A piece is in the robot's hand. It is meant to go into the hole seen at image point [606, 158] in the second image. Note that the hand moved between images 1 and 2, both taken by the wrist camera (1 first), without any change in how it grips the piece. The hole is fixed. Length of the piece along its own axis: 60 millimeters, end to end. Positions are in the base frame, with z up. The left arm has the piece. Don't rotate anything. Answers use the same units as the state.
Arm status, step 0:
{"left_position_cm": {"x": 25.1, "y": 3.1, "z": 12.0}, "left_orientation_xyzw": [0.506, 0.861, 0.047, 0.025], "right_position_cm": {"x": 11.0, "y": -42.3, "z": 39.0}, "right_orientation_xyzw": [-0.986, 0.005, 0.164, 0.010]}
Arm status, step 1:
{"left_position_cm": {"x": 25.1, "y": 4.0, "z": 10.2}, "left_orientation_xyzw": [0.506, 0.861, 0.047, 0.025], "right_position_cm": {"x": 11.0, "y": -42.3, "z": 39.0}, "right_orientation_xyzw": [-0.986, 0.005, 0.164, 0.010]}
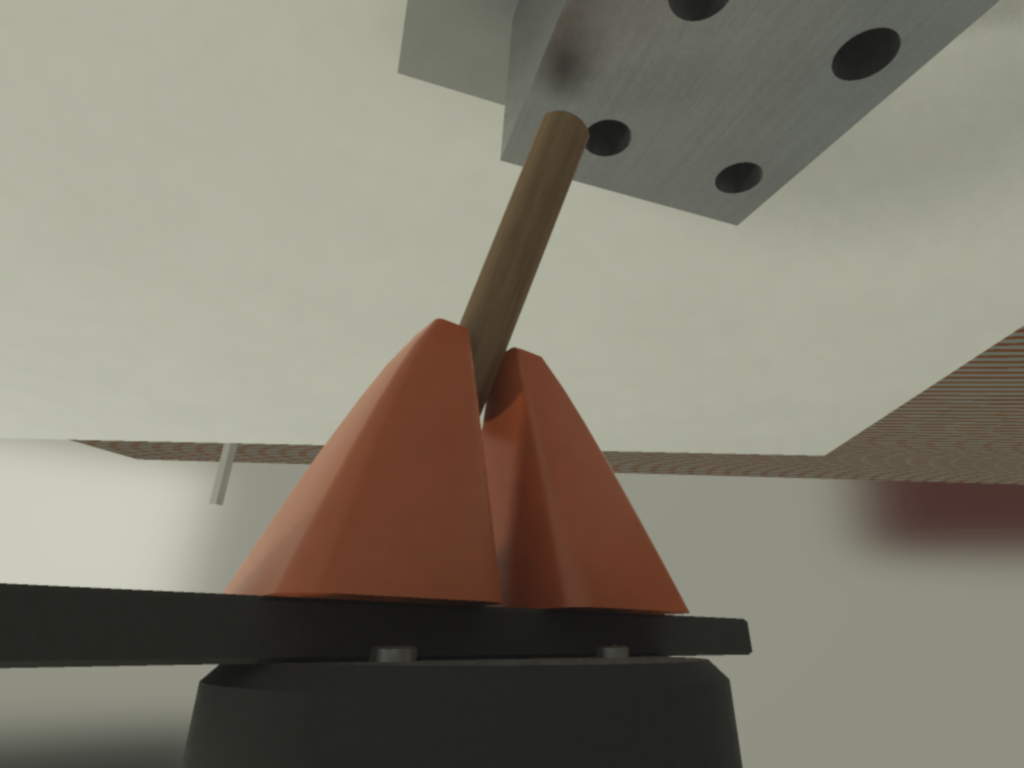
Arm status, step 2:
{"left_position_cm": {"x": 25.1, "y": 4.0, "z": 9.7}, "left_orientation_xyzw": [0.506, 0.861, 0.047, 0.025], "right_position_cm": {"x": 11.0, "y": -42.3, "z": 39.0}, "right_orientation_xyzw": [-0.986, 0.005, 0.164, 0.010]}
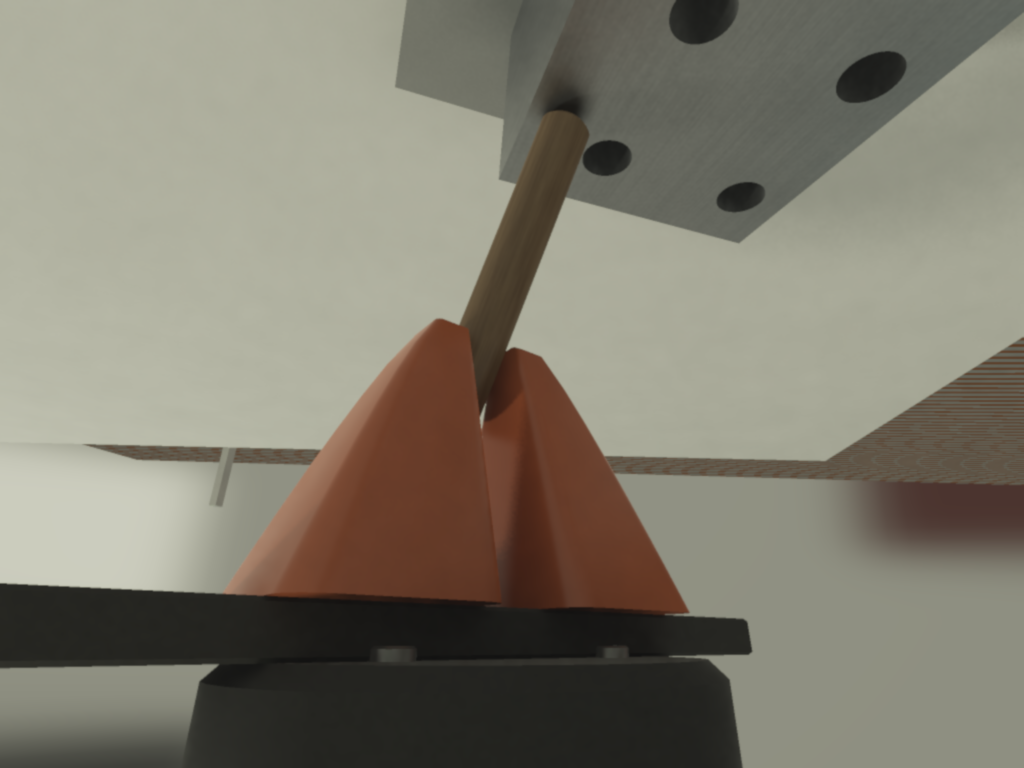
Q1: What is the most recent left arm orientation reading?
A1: [0.506, 0.861, 0.047, 0.025]

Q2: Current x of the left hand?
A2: 25.1

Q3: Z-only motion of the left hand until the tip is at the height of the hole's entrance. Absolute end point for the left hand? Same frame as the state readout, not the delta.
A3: {"x": 25.1, "y": 4.0, "z": 9.5}
